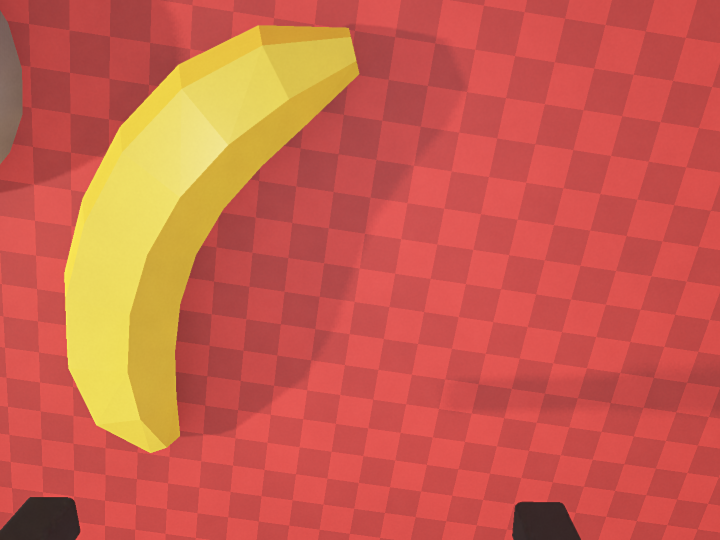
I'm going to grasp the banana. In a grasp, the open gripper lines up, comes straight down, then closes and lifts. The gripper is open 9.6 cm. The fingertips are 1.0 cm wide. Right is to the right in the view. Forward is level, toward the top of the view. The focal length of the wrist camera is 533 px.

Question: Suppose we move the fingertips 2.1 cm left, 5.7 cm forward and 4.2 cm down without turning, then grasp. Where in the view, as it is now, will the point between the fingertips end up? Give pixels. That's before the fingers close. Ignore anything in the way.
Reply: (228, 224)

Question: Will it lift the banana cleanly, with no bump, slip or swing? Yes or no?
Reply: Yes

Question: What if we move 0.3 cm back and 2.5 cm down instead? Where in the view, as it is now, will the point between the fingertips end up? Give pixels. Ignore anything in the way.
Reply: (307, 458)
